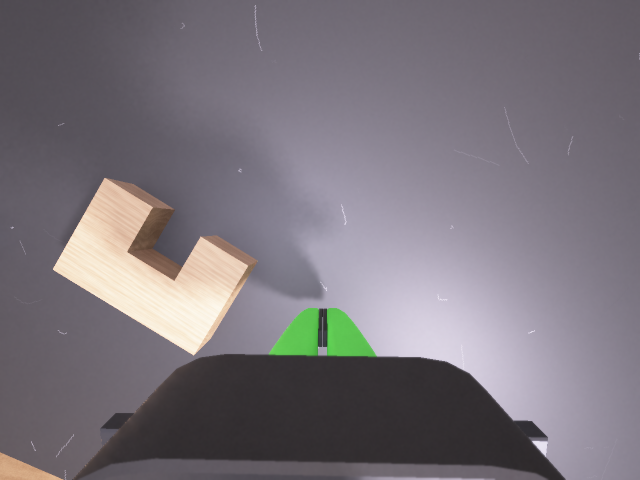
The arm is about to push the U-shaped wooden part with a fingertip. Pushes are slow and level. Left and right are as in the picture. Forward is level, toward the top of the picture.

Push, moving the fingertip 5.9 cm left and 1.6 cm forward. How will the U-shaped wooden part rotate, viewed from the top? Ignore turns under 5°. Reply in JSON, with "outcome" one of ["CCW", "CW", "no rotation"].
{"outcome": "no rotation"}

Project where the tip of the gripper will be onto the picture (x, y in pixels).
(211, 285)

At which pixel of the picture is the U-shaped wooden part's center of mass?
(159, 269)

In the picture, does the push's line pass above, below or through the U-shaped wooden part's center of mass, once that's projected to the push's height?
Through it
